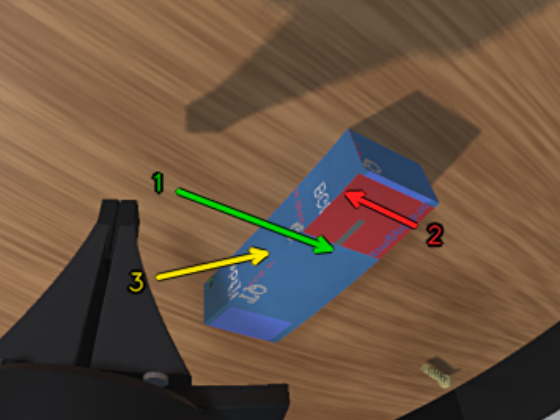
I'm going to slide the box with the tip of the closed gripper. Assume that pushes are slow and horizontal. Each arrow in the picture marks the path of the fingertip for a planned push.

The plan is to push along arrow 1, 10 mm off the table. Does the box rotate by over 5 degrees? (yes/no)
yes
